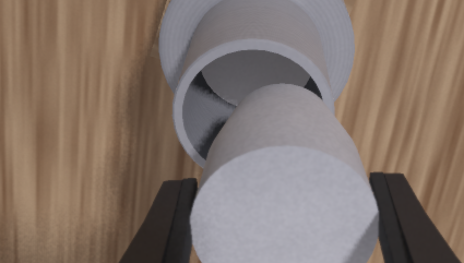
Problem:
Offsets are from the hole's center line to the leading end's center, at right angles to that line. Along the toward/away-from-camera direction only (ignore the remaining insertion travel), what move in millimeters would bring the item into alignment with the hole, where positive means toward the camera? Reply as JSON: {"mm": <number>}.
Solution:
{"mm": 3.3}

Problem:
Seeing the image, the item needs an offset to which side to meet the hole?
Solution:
The left
